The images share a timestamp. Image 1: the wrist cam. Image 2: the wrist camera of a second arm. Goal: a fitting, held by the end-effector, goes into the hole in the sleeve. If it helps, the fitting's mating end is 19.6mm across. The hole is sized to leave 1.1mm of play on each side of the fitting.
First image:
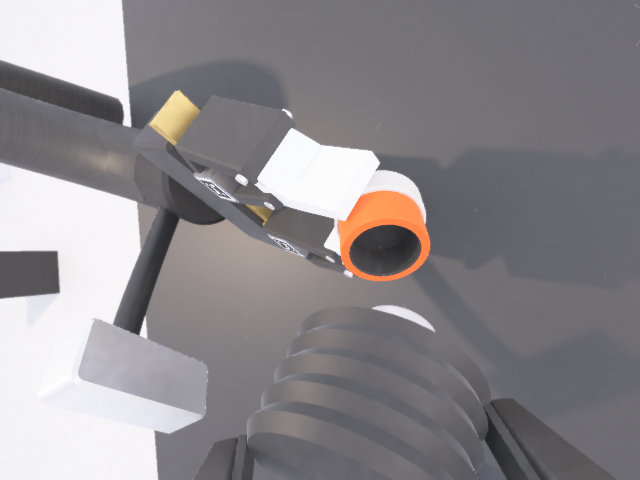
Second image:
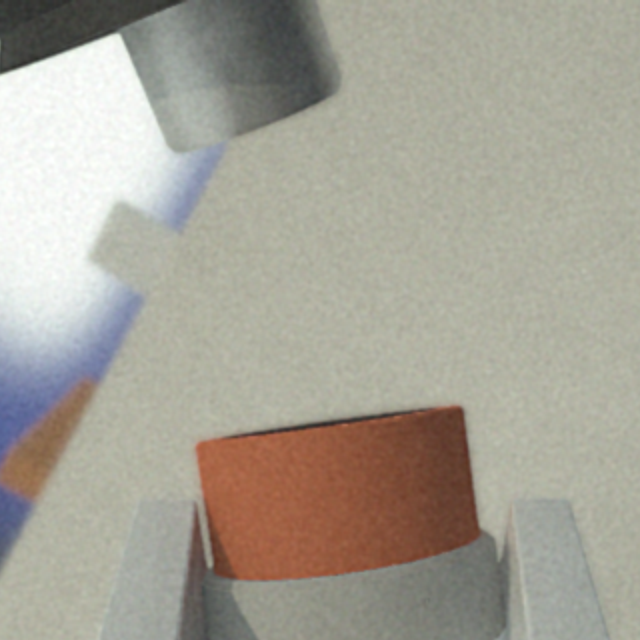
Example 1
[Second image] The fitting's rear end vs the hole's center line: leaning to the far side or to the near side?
Near side

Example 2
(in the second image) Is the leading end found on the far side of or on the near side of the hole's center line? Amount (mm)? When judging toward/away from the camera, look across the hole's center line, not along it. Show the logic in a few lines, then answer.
The second image: leading end at (257, 120), hole at (329, 422)
The first image: leading end at (399, 330), hole at (385, 252)
Let g be the gap along the axis, d the offset away from the second image's camera, and s the offset to the right in the second image
s ≈ -2.9 mm
In the second image it looks 31.9 mm out along the axis: 1.0 g + 0.03 d = 31.9
In the first image it looks 0.1 mm across the axis (right is positive): 0.92 d + 0.4 s = 0.1
Solving: g = 31.9 mm, d = 1.4 mm
So: 1.4 mm to the far side

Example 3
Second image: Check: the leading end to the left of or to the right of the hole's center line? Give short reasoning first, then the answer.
Leading end at (257, 120), hole at (329, 422)
Gap along the axis ≈ 31.8 mm
Pushed straight in, it lands at (301, 426)
Its miss has a component of 28.0 px left
Scale that way ≈ 9.49 px/mm
Offset = 28.0 / 9.49 = 3.0 mm
So: Left

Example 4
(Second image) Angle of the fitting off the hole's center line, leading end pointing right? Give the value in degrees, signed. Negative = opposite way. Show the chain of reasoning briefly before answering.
Leading end at (257, 120)
10 mm back along its center line: (219, 21)
If it were straight, that would be at (243, 21)
The difference has a component of 22.3 px left
At about 9.92 px/mm, that's 22.3 / 9.92 = 2.2 mm
Its rear end leans asin(2.2 / 10) = 13° that way, so its leading end points right
So: 13
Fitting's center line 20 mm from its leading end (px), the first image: (375, 402)
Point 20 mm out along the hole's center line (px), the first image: (393, 301)
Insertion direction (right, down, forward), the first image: [0.00, -0.67, 0.74]
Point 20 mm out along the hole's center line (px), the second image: (302, 230)
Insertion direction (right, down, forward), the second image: [0.14, 0.99, 0.09]
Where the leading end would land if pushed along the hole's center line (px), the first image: (384, 244)
